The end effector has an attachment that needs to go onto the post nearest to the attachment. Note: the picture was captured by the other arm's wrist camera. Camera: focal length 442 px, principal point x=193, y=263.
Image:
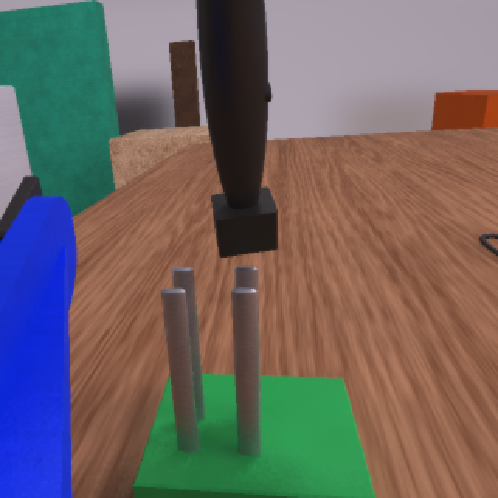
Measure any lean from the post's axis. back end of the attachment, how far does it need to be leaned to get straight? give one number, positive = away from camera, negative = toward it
+20°

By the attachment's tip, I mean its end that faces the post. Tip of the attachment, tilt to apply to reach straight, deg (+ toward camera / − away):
20°

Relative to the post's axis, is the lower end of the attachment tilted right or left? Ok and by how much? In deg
right, 1°

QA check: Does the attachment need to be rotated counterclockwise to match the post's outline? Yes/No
No

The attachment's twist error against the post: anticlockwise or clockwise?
The twist error is anticlockwise.
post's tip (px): x=246, y=266
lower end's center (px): x=245, y=240
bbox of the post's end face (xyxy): [237, 265, 255, 267]
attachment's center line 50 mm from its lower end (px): x=233, y=54
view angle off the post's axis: 68°
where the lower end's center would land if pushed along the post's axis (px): x=246, y=266
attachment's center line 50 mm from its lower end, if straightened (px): x=239, y=45
